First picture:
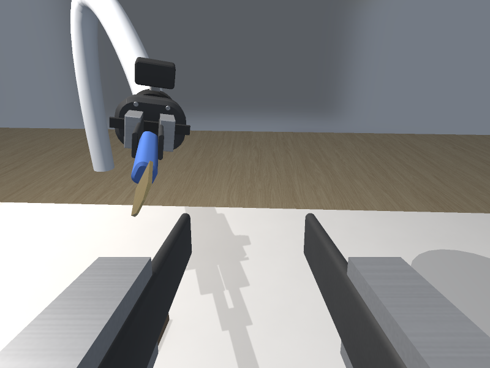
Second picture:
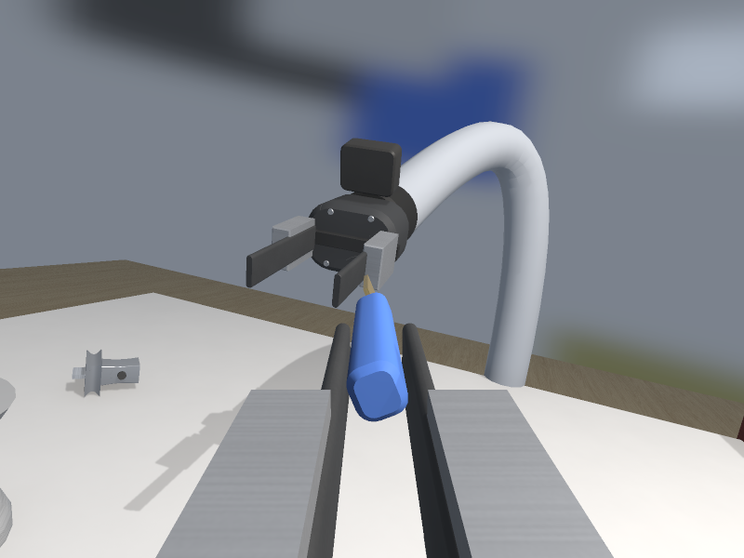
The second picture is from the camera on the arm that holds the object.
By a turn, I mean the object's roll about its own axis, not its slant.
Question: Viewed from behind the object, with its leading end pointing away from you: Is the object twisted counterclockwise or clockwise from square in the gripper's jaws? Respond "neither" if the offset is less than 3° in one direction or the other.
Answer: counterclockwise

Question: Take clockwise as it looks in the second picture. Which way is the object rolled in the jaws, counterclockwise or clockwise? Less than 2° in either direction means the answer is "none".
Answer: counterclockwise

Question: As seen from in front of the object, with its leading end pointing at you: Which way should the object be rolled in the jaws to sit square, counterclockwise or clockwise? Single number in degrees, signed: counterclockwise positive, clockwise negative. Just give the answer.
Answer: 22

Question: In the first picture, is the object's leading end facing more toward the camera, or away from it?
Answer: toward

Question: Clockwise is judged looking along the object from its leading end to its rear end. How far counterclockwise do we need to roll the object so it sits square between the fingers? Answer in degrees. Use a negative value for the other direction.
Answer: 22
